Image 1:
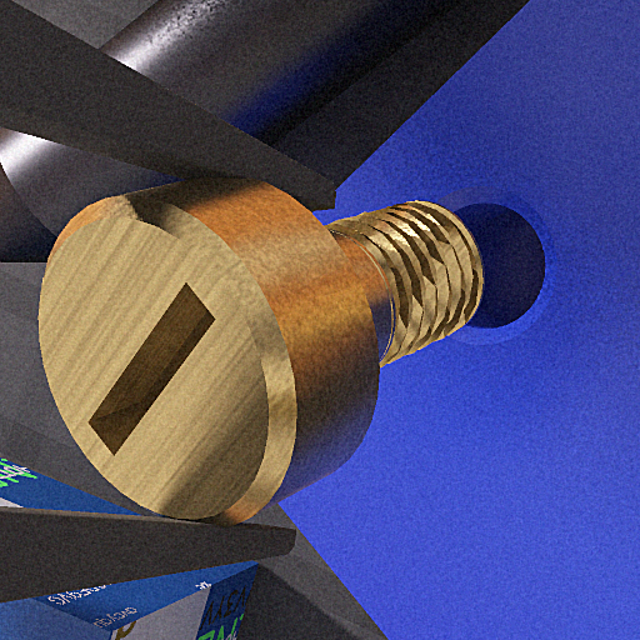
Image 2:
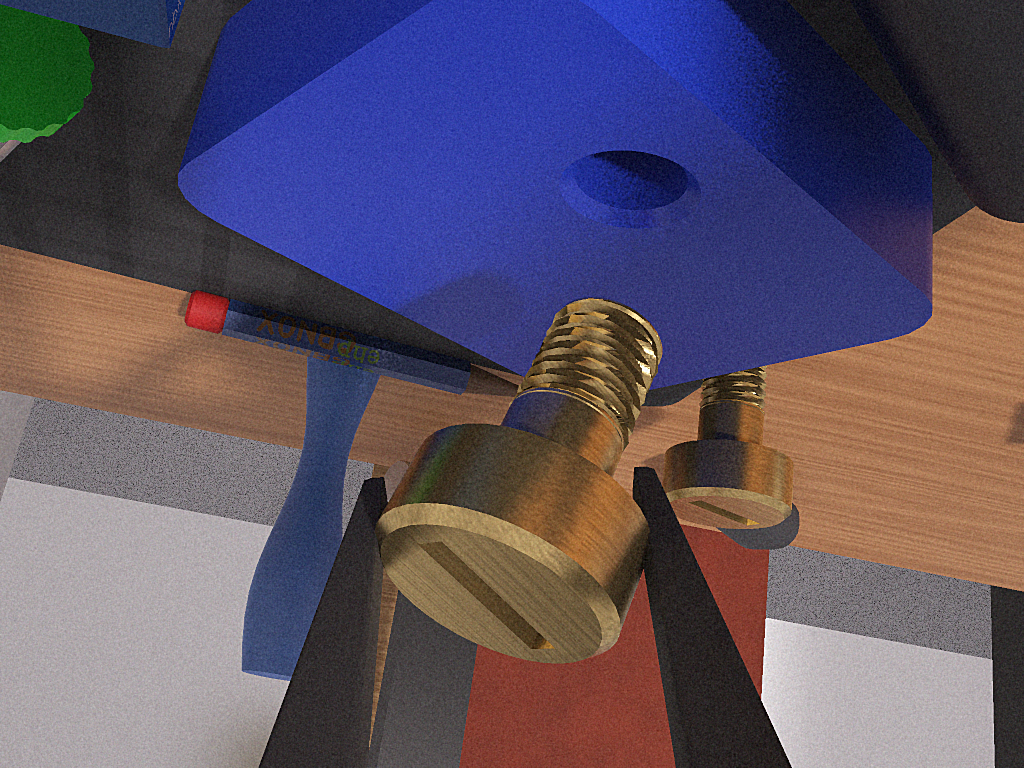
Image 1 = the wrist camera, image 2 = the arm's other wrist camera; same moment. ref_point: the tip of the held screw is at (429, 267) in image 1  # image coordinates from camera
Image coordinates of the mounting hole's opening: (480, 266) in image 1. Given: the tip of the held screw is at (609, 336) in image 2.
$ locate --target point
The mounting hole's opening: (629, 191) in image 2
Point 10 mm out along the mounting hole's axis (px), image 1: (457, 265)
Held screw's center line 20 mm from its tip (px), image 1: (315, 310)
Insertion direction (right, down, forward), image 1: [0.22, -0.11, 0.97]
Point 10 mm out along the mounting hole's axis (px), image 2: (622, 252)
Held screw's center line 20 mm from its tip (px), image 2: (558, 447)
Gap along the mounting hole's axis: 22.8 mm
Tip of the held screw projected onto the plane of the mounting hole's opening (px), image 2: (626, 194)
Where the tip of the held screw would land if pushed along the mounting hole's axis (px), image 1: (485, 269)
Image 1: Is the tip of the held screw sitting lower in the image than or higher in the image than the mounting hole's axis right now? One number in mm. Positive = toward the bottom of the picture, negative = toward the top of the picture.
0.4
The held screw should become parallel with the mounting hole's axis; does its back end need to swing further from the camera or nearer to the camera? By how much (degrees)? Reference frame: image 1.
Nearer, 17°
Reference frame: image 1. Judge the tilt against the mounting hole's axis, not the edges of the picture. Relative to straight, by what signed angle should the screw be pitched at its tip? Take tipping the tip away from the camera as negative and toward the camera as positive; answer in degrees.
-17°
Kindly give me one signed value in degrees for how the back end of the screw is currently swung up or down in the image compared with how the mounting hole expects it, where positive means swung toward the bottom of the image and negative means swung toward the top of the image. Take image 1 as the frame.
+14°
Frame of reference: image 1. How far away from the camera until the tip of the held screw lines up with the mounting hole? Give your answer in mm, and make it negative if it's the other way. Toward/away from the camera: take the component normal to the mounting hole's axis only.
0.7
